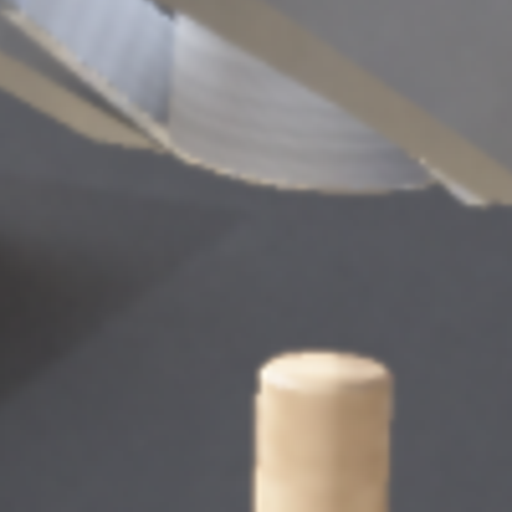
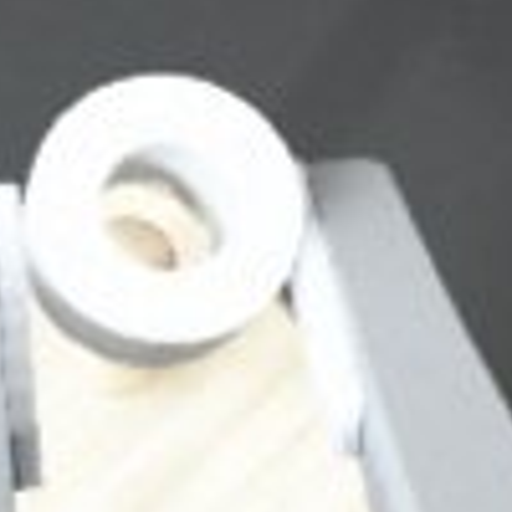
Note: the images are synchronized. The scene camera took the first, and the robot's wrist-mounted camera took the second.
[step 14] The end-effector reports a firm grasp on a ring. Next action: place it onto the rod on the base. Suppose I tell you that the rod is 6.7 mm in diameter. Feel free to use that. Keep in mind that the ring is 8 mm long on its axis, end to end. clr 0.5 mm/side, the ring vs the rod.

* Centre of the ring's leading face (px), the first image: (318, 148)
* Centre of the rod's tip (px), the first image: (326, 368)
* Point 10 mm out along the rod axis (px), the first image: (333, 181)
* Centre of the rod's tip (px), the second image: (126, 262)
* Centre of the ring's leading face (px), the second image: (146, 243)
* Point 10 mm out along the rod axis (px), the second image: (131, 216)
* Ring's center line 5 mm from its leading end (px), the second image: (159, 220)
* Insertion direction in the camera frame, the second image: [-0.03, 0.31, 0.95]
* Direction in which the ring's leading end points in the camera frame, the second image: [-0.13, 0.27, 0.95]
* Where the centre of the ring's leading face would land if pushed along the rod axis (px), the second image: (139, 297)
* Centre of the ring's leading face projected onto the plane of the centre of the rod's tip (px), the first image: (309, 379)
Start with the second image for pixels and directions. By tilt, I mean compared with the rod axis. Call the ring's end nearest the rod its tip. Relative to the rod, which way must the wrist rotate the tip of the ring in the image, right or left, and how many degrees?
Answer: Right, 5.9 degrees
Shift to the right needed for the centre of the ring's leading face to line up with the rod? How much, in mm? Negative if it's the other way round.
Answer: -1
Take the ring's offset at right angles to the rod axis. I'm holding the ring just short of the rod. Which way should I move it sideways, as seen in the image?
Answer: Left.
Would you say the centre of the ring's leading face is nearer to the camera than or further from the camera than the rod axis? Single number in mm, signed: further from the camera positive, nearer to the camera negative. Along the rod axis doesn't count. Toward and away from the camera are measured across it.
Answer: -2
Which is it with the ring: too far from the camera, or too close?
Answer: Too close to the camera, 2 mm.
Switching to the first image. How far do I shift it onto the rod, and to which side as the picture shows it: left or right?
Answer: 1 mm to the right
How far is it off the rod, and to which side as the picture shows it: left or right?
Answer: 1 mm to the left
